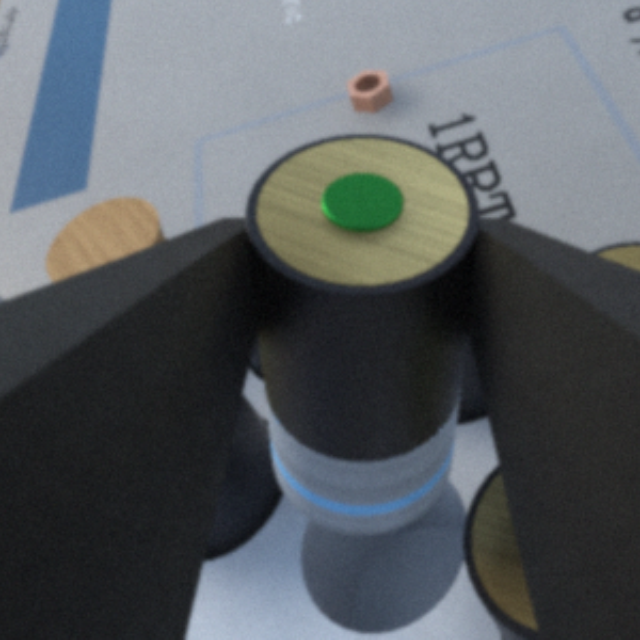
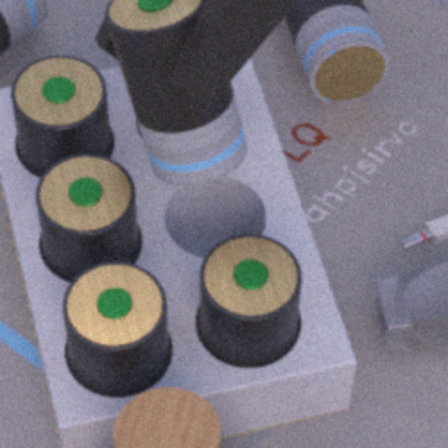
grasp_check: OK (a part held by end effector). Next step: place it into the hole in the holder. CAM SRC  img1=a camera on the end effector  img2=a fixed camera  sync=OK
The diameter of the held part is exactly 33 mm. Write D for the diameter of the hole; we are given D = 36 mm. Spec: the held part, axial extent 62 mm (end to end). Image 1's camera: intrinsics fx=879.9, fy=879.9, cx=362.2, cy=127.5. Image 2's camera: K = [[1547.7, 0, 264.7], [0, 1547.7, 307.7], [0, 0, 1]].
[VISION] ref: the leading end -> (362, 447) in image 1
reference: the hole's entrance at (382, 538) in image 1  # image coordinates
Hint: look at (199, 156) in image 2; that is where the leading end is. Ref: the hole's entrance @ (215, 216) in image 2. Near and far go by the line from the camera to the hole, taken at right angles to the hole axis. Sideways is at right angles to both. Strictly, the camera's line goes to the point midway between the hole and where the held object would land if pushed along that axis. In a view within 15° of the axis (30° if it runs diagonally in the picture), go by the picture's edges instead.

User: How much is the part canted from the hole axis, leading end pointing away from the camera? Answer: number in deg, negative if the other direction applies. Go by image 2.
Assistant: -15.6
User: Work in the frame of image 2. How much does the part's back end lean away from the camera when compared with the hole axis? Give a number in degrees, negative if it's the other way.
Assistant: 15.6
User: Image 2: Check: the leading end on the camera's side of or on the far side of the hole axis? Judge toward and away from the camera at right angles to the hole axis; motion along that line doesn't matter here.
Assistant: far side
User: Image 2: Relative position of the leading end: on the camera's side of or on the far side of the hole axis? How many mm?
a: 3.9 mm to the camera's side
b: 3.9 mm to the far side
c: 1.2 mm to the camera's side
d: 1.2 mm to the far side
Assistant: b
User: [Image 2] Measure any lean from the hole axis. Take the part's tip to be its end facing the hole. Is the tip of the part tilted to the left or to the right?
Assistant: The tip is tilted to the right.
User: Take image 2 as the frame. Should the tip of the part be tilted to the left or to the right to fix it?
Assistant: The tip should be tilted to the left.
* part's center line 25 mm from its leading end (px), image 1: (362, 363)
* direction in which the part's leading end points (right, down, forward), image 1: [0.00, 0.79, 0.62]
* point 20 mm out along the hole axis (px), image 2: (216, 183)
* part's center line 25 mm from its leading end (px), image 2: (182, 96)
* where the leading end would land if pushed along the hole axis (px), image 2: (199, 207)
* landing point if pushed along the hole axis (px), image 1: (413, 525)
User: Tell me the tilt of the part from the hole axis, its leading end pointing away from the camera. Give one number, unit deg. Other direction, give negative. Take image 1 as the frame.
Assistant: 10.8
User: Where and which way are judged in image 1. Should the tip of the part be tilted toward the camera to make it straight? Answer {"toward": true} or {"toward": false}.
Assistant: {"toward": true}
